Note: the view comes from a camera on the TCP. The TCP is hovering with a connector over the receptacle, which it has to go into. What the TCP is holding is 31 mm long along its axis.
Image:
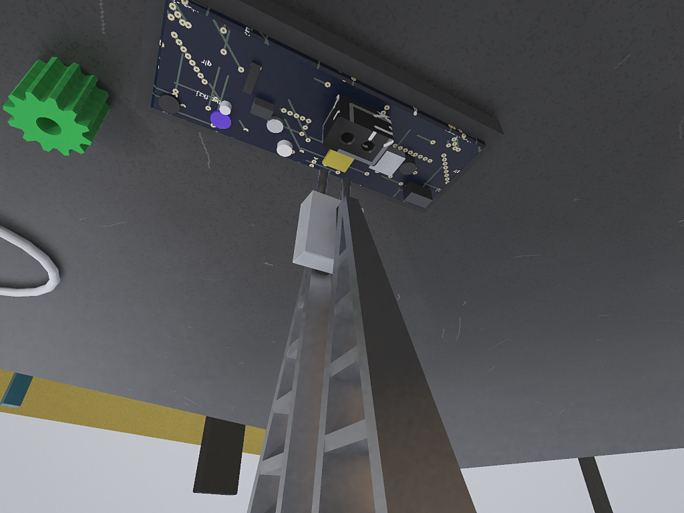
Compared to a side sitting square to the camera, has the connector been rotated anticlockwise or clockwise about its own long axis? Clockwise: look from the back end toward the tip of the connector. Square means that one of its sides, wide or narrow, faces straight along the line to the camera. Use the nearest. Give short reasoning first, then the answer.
Across its tip, its midline runs from (319, 170) to (350, 182)
Square to the camera, that would run from (318, 174) to (352, 178)
So it's rolled about 24° clockwise
So: Clockwise
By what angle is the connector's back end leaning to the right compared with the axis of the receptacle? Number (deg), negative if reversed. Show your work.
Tip at (335, 176)
30 mm back along its center line: (326, 261)
If it were straight, that would be at (335, 253)
The difference has a component of 9.6 px to the left
At about 3.58 px/mm, that's 9.6 / 3.58 = 2.7 mm
Its back end leans asin(2.7 / 30) = 5° that way, so its tip points to the right
So: -5
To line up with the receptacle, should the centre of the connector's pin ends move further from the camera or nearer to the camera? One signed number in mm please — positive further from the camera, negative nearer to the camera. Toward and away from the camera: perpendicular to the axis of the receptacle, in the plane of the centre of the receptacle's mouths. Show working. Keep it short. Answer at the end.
Tip at (335, 176), receptacle at (357, 143)
Gap along the axis ≈ 15.2 mm
Pushed straight in, it lands at (335, 144)
Its miss has a component of 0.9 px further from the camera
Scale that way ≈ 2.38 px/mm
Offset = 0.9 / 2.38 = 0.4 mm
So: -0.4
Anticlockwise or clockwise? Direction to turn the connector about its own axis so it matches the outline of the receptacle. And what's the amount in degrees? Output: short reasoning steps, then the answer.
Across its tip, its midline runs from (319, 170) to (350, 182)
Matched to the receptacle, that would run from (319, 170) to (350, 181)
So it's rolled about 1° clockwise
So: Anticlockwise, 1°
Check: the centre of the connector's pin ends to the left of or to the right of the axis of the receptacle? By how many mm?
Left, 7.6 mm
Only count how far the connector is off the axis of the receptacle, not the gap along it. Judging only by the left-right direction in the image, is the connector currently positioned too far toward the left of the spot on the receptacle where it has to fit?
Yes
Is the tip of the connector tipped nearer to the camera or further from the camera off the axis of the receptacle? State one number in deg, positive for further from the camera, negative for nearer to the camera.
-9
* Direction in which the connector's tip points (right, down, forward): [0.08, -0.90, 0.43]
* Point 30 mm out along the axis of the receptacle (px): (361, 209)
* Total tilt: 10°
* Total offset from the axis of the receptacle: 7.6 mm
